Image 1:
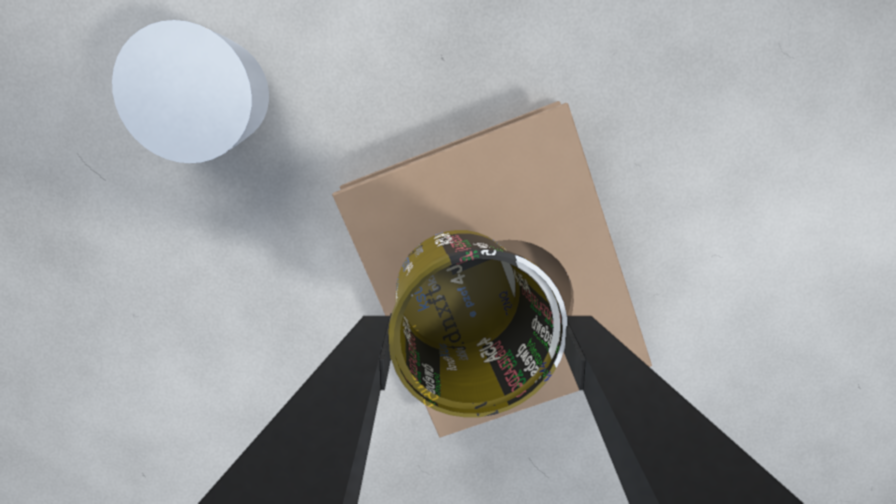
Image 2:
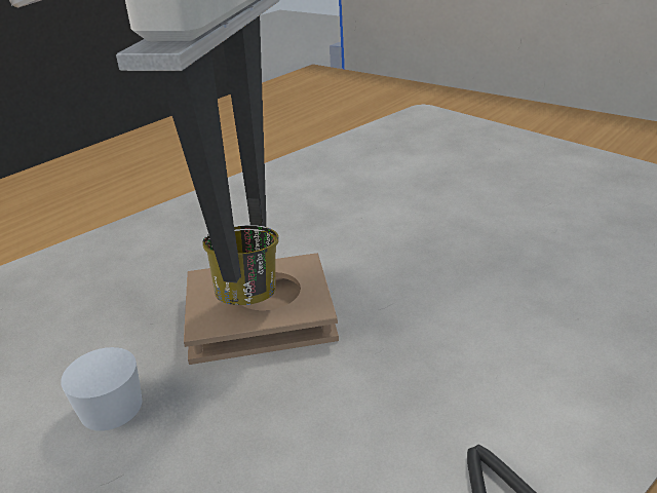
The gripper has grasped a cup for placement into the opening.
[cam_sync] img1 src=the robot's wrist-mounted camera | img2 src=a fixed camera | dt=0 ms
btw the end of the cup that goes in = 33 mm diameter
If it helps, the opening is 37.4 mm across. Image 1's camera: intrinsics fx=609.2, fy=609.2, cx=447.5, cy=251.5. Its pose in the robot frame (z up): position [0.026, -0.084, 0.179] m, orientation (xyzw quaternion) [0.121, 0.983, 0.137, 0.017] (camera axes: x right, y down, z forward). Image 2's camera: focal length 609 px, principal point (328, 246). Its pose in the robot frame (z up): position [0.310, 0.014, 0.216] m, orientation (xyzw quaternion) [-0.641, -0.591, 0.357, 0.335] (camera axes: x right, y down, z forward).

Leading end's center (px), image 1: (457, 289)

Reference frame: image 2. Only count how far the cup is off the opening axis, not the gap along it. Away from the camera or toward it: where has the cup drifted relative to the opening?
Toward it

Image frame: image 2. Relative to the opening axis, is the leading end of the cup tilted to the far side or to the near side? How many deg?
Near side, 7°

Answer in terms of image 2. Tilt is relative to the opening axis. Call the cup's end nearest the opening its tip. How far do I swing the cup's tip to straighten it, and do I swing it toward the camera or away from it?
7°, away from the camera
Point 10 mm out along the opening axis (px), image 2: (266, 276)
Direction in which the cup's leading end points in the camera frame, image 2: [0.02, 0.92, 0.40]
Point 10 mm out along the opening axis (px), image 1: (511, 316)
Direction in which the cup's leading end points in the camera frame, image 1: [-0.14, -0.28, 0.95]

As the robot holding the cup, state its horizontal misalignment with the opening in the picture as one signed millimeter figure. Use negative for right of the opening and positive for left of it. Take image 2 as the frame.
+12.4 mm
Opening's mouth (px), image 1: (508, 303)
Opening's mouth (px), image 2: (268, 290)
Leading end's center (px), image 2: (245, 290)
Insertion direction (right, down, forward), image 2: [0.06, 0.85, 0.52]
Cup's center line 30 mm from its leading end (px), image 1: (479, 336)
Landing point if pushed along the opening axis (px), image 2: (247, 305)
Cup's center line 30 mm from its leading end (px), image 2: (240, 239)
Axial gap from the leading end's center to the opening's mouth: 9.8 mm

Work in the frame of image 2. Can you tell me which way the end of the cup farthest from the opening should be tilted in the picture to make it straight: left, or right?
Left

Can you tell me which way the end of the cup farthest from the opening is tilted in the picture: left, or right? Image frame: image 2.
Right
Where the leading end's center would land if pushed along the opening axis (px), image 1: (457, 278)

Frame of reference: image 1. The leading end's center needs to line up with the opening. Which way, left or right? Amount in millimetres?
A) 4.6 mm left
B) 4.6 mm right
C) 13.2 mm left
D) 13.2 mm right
D

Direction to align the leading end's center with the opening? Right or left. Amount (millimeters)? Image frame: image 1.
Right, 13.2 mm
